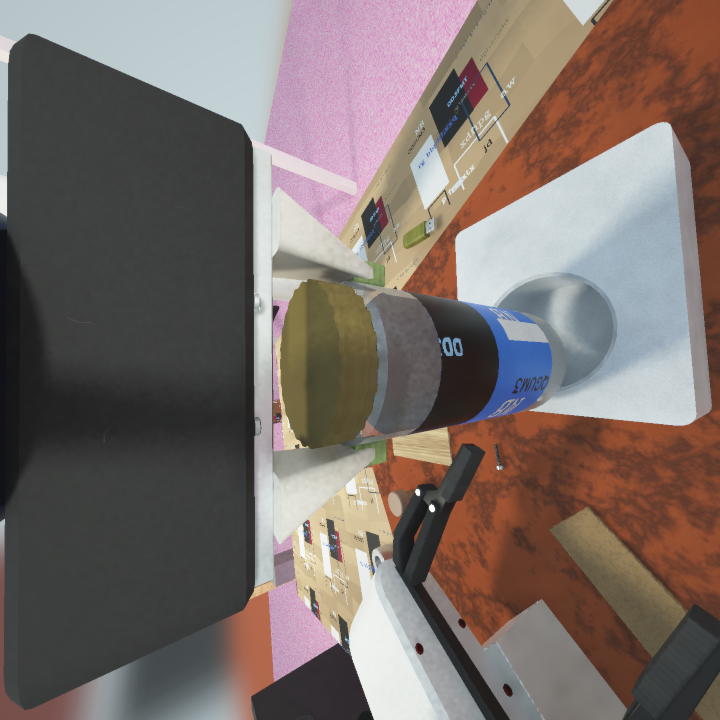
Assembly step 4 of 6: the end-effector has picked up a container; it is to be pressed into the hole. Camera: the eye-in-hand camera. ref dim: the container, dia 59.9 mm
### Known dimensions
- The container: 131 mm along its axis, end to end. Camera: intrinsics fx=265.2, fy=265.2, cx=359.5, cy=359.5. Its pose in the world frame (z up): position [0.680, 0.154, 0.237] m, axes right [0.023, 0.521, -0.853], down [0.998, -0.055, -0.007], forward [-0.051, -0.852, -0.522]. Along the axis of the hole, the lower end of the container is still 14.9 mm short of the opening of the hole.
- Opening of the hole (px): [537, 333]
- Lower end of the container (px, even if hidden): [509, 361]
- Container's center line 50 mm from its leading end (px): [455, 362]
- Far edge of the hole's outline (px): [486, 332]
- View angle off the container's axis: 28°
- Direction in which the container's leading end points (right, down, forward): [0.85, 0.00, 0.53]
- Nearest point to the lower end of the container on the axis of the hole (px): [524, 331]
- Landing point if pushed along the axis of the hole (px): [522, 361]
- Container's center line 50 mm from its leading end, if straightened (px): [454, 361]
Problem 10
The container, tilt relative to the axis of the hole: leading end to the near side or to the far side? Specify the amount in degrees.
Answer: Far side, 1°
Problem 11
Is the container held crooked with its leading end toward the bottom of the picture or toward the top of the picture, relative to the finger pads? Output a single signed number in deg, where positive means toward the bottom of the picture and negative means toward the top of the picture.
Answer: 0
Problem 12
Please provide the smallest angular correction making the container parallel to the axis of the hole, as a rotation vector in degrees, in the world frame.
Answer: [1, 0, 0]
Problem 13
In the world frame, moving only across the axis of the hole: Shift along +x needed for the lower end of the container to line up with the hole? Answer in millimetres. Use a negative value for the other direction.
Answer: -16.9
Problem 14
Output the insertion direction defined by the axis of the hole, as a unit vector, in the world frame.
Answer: [0.00, 0.00, -1.00]
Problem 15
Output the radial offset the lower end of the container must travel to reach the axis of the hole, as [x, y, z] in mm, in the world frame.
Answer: [-16.9, 9.7, 0.0]
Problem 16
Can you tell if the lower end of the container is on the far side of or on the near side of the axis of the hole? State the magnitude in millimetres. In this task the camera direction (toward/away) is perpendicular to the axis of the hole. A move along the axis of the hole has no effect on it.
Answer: Far side, 7.0 mm
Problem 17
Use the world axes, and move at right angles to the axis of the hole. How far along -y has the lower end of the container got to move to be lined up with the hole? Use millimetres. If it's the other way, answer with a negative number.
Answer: -9.7
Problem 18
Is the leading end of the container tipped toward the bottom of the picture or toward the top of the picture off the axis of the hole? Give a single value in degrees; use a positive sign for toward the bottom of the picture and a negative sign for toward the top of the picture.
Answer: 0
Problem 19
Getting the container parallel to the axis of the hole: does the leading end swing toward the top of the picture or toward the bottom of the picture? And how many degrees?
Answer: 0°
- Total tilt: 1°
